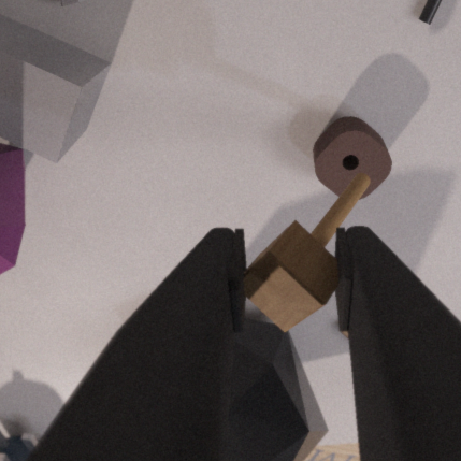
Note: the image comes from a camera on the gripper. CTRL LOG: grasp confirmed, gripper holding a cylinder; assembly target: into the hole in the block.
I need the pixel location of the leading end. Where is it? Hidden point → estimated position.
(363, 179)
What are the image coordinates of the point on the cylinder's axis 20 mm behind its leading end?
(333, 218)
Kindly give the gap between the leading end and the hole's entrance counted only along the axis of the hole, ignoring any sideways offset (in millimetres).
10.1
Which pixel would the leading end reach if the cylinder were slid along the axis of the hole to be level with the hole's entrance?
(358, 162)
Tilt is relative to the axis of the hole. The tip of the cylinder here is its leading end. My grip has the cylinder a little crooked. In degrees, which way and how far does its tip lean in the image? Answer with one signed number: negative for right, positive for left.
-26°
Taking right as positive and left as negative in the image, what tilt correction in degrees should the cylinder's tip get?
-26°
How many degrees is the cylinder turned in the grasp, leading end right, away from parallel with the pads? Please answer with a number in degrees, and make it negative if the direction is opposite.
+27
